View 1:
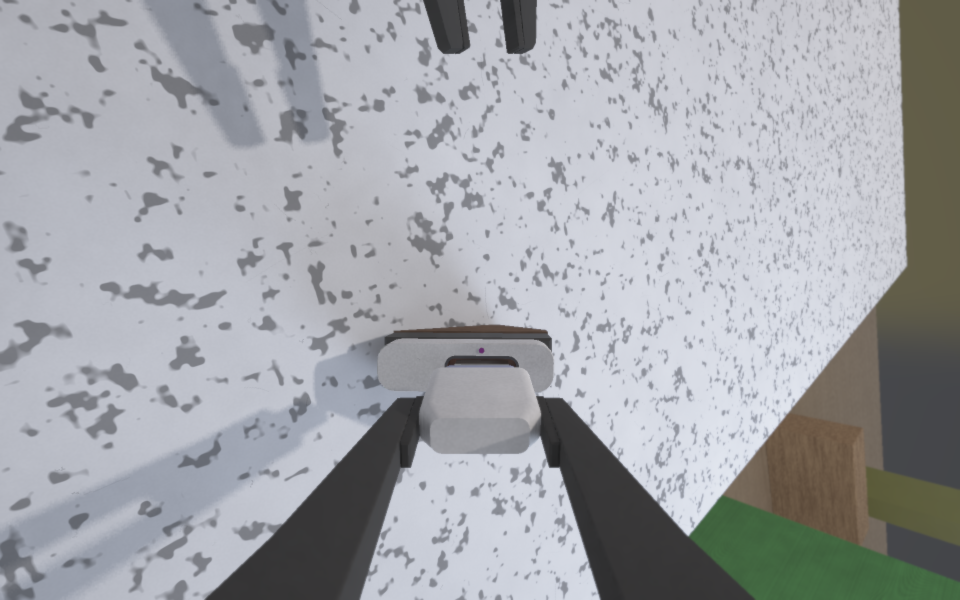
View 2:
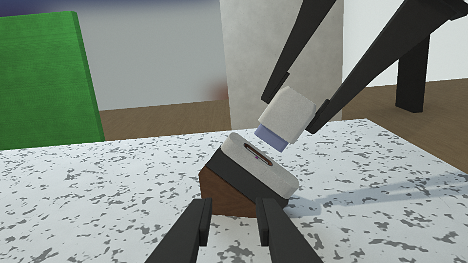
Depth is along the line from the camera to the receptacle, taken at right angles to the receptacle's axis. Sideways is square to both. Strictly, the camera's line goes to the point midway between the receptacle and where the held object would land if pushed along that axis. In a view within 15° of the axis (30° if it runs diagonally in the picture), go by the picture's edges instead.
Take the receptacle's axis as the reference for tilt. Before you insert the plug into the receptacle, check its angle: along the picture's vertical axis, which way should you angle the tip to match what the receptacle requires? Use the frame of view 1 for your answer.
Down
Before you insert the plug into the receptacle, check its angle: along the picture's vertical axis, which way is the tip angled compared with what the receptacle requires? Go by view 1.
Up
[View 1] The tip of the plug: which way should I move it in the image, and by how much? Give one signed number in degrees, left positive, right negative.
-2°
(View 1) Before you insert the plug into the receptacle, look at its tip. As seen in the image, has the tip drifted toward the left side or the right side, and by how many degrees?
The left side, 2 degrees
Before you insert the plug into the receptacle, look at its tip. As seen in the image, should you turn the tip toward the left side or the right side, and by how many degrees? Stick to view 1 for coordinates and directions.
The right side, 2 degrees
